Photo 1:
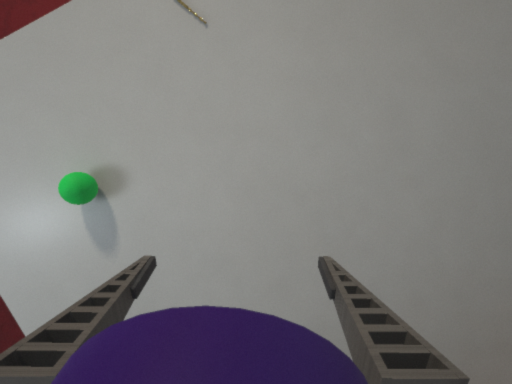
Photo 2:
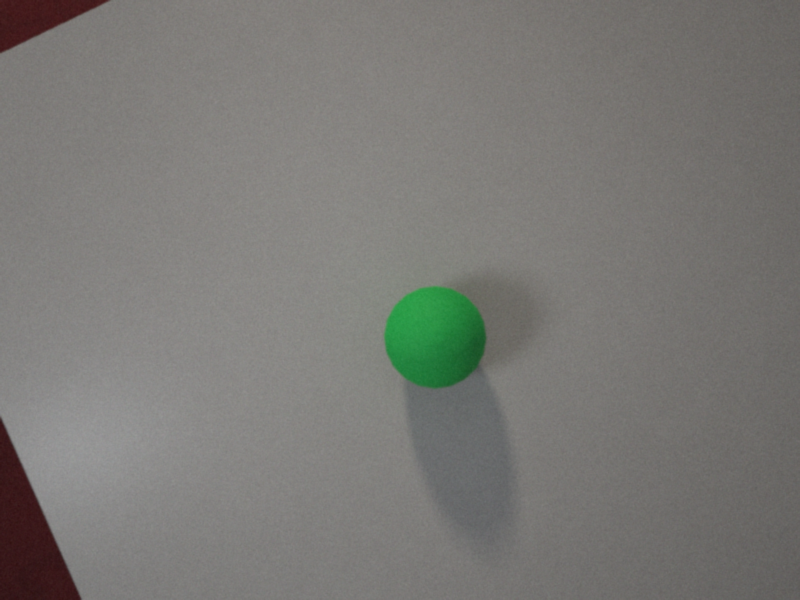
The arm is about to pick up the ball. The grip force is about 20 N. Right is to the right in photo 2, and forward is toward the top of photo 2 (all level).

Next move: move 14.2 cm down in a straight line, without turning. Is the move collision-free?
Yes.
